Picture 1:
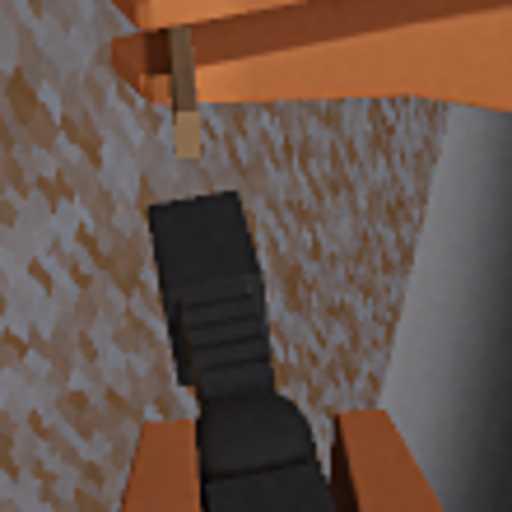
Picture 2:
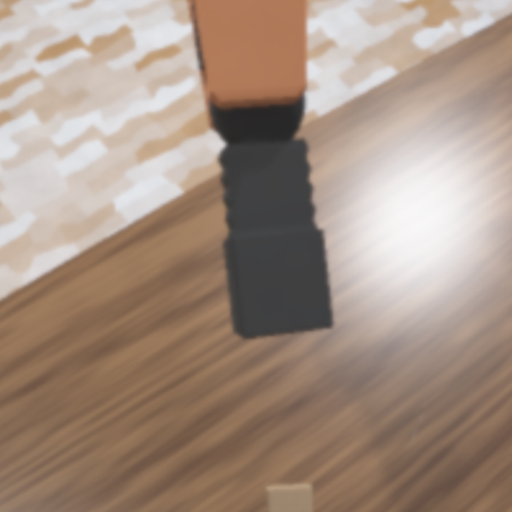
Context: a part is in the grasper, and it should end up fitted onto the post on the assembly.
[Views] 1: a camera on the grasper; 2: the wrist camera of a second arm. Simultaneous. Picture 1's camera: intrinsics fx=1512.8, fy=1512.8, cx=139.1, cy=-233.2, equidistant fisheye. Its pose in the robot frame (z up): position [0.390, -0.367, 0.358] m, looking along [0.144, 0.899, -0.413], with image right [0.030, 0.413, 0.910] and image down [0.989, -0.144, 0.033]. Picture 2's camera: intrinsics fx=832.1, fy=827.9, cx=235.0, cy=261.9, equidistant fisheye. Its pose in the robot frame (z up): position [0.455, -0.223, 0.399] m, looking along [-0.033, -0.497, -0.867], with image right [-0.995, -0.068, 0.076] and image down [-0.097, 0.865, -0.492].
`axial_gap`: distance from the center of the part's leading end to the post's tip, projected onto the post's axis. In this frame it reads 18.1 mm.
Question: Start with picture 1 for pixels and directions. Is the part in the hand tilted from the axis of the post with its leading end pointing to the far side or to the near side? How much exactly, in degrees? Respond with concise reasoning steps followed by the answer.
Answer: Leading end at [198, 244]
20 mm back along its center line: [240, 412]
If it were straight, that would be at [213, 399]
The difference has a component of 16.7 px to the far side
At about 10.42 px/mm, that's 16.7 / 10.42 = 1.6 mm
Its tail end leans asin(1.6 / 20) = 5° that way, so its leading end points to the near side
=> 5° to the near side
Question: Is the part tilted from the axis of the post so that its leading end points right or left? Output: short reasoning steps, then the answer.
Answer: Leading end at [198, 244]
20 mm back along its center line: [240, 412]
If it were straight, that would be at [213, 399]
The difference has a component of 25.5 px right
At about 14.13 px/mm, that's 25.5 / 14.13 = 1.8 mm
Its tail end leans asin(1.8 / 20) = 5° that way, so its leading end points left
=> Left
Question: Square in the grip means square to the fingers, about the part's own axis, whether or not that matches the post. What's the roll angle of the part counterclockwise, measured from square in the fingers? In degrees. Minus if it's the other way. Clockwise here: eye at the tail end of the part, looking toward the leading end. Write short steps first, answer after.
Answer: Across its leading end, its midline runs from [153, 252] to [243, 236]
Square in the fingers, that would run from [152, 248] to [243, 240]
So it's rolled about 6° counterclockwise
=> 6
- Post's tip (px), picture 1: [187, 135]
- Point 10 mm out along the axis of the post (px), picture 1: [193, 192]
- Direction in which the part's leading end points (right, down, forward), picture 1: [-0.12, -0.34, 0.93]
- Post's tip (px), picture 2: [288, 486]
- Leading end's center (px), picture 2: [282, 330]
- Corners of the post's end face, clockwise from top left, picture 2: [265, 486], [309, 483], [312, 487], [267, 490]
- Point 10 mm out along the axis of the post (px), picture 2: [285, 401]
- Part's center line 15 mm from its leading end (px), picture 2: [267, 200]
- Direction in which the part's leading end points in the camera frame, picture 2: [0.11, 0.99, 0.03]
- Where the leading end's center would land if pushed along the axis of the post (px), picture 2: [288, 486]
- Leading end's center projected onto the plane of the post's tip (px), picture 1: [187, 135]
